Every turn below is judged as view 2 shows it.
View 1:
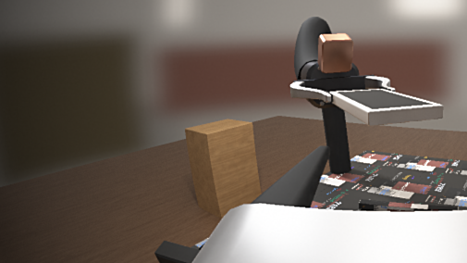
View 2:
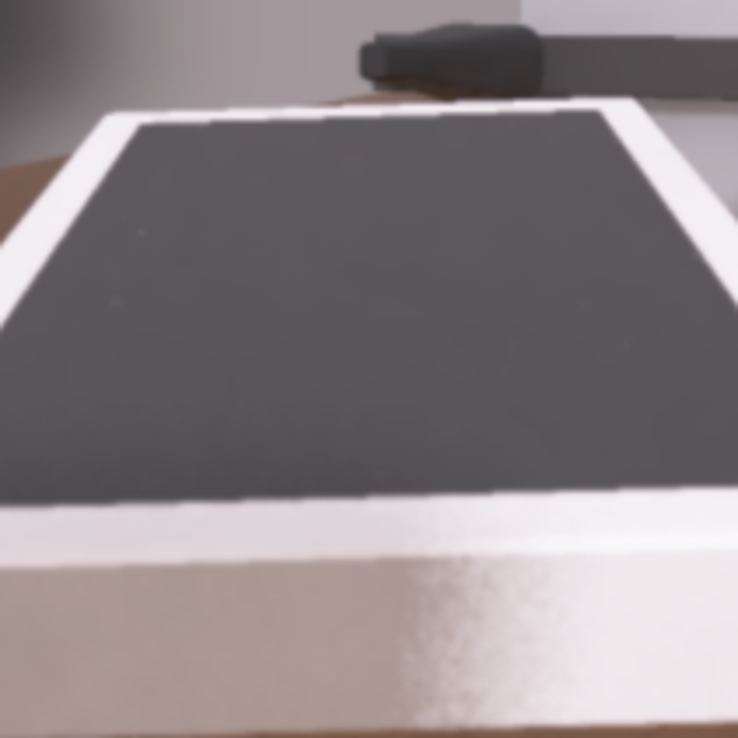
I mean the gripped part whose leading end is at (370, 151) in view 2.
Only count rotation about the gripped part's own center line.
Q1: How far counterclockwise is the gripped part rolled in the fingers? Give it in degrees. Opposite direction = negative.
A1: +2
